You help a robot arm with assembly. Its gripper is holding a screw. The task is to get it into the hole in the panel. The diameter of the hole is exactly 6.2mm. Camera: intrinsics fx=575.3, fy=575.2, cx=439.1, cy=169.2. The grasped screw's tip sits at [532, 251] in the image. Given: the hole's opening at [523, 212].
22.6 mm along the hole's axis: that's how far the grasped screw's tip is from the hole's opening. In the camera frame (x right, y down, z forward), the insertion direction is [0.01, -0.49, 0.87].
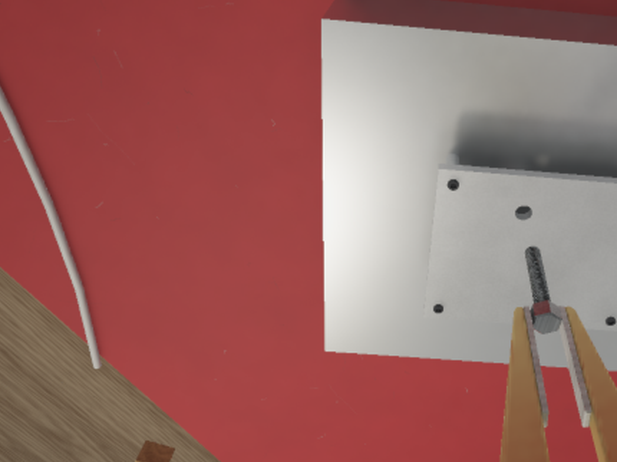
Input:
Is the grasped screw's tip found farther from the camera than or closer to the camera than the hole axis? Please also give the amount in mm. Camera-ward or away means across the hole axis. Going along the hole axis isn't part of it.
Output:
0 mm
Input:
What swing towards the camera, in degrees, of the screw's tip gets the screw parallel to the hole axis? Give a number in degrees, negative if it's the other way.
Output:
-3
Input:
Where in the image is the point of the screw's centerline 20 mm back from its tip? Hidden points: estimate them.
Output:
[541, 297]
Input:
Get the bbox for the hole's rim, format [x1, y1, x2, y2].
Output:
[514, 205, 532, 220]
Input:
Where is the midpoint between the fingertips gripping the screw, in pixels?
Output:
[543, 312]
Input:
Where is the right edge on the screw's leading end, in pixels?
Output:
[539, 250]
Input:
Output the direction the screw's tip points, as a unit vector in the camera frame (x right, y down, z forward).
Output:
[0.01, -0.54, 0.84]
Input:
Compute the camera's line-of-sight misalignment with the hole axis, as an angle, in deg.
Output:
35
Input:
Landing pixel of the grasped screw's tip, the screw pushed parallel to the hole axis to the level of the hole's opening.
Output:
[523, 211]
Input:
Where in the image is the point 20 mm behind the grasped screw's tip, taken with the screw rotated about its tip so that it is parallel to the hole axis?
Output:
[541, 294]
